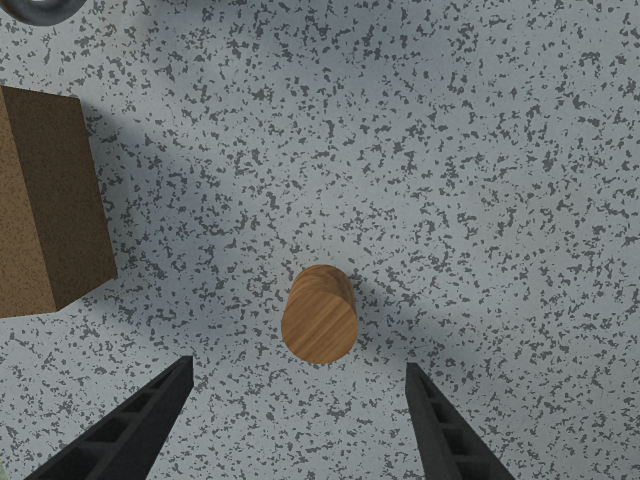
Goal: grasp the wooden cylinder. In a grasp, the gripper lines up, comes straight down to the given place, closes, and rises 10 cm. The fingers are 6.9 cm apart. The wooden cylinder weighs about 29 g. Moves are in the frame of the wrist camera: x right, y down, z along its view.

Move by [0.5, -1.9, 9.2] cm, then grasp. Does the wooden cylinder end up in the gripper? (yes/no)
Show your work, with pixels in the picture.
Open fingertips: [250, 285] and [383, 289]
Their height above the table: 1.9 cm
Way in: clear.
The fingers overlap it by 3.0 cm from their tips.
Width at the pads: 3.4 cm
Once gripped, the pads press on it about 10° from head-on.
Weight: about 29 g
Center of mass: [320, 309], 1.0 cm horizontally from the middle of where it's gripped
The pads can hold that.
Answer: yes

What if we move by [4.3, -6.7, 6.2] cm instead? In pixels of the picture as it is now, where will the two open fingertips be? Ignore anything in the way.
[322, 187] and [474, 190]

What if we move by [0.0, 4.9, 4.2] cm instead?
[220, 461] and [387, 467]

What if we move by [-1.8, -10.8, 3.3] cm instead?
[168, 74] and [343, 76]

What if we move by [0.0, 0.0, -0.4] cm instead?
[189, 374] and [408, 381]
